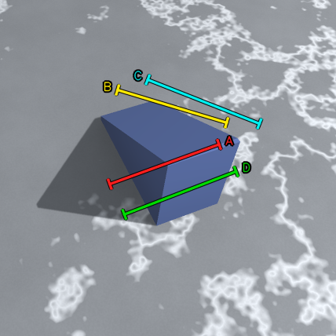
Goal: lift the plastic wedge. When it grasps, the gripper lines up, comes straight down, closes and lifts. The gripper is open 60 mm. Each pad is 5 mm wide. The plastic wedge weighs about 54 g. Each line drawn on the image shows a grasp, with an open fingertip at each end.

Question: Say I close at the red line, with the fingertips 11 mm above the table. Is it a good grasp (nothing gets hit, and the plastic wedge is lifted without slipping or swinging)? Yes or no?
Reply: Yes
